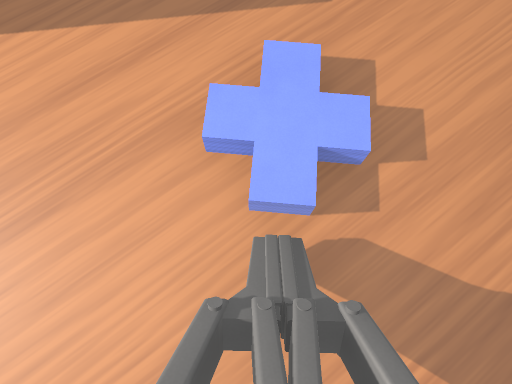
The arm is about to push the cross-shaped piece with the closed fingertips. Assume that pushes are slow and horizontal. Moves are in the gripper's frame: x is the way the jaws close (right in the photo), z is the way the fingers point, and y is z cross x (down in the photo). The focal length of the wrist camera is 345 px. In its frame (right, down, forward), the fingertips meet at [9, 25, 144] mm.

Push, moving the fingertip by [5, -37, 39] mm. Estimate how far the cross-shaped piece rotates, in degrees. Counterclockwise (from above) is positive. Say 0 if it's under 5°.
0

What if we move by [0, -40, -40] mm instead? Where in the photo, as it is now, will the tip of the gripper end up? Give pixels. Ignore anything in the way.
[291, 223]
